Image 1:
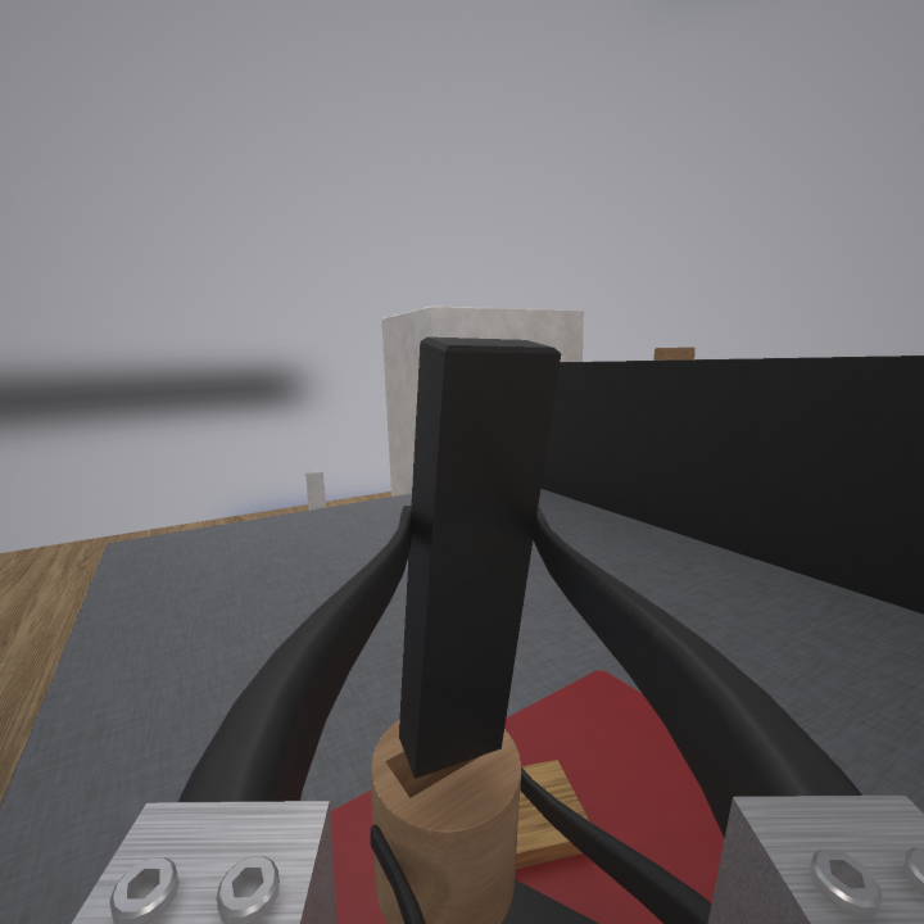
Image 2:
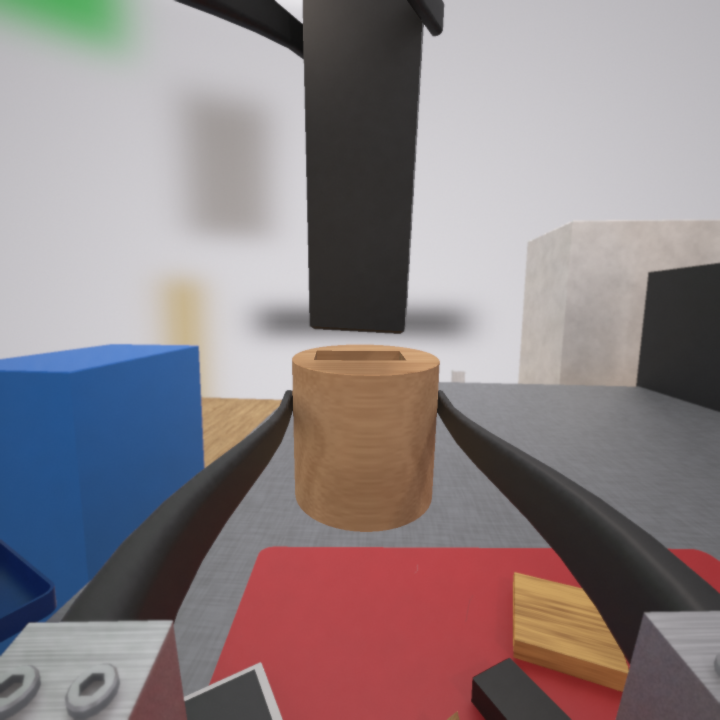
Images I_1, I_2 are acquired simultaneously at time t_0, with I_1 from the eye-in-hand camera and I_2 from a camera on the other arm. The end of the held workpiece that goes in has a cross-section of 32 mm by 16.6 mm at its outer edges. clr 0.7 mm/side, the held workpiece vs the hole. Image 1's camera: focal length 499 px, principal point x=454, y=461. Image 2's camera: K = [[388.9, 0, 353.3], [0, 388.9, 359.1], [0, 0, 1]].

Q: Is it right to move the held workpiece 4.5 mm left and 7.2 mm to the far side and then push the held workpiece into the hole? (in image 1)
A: Not yet. Swing the held workpiece's tail end 4 degrees left and 5 degrees to the far side, pivoting on its leading end. Roll it 11 degrees counterclockwise, as seen from its tail end. Then make that move, and push it straight in.

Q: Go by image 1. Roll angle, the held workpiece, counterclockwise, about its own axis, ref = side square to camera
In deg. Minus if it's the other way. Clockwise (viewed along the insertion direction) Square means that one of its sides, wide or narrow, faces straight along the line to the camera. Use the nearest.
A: +28

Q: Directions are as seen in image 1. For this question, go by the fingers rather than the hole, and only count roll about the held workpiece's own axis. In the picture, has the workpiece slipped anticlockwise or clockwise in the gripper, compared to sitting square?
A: anticlockwise

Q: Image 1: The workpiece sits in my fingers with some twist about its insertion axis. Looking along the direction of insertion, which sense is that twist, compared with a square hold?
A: Counterclockwise
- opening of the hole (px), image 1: x=437, y=756
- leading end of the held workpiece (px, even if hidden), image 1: x=449, y=745
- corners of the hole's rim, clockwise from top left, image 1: x=385, y=761, x=459, y=721, x=487, y=752, x=410, y=798
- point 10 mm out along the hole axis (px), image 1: x=437, y=734
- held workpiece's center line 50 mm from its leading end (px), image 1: x=461, y=628
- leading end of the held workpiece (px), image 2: x=359, y=326
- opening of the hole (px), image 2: x=359, y=355
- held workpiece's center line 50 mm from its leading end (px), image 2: x=362, y=170
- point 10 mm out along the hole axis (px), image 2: x=359, y=329
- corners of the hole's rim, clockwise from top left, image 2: x=316, y=350, x=399, y=351, x=406, y=360, x=313, y=360
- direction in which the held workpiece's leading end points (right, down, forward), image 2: [-0.01, 0.95, 0.32]
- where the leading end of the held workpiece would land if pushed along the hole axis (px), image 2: x=359, y=360
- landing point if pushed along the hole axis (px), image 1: x=449, y=773
